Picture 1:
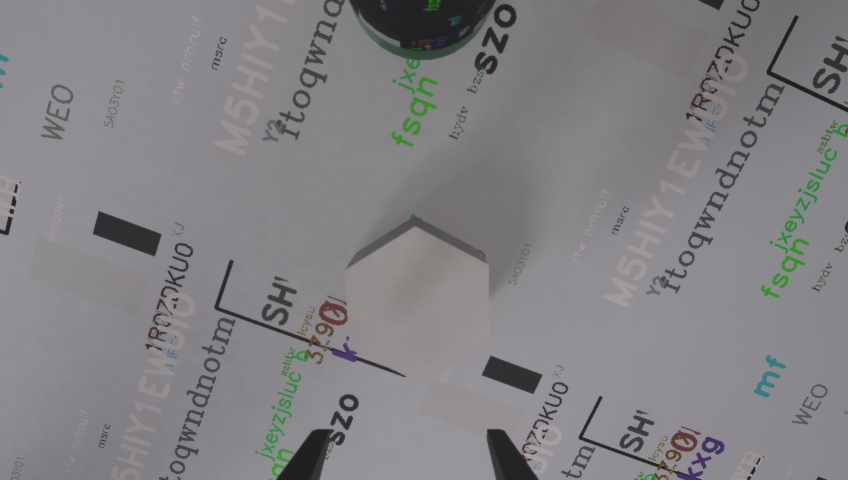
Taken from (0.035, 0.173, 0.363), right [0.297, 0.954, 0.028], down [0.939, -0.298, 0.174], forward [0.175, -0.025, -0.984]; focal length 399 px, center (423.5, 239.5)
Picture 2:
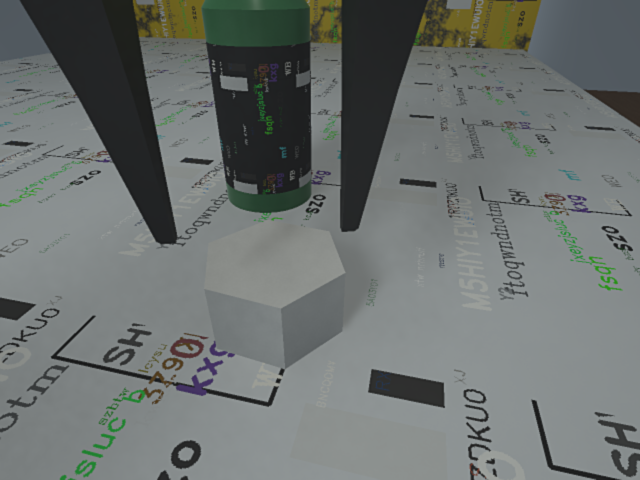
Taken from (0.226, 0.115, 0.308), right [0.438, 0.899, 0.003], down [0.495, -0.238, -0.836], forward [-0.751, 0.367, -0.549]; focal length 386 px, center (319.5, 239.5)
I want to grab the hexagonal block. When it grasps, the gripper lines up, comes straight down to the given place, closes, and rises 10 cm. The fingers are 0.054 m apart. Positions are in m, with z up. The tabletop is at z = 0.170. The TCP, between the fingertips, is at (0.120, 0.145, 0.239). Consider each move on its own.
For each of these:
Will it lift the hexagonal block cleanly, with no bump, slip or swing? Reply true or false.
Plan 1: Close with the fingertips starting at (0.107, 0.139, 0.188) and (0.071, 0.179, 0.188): false
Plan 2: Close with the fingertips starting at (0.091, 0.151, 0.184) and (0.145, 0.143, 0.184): false
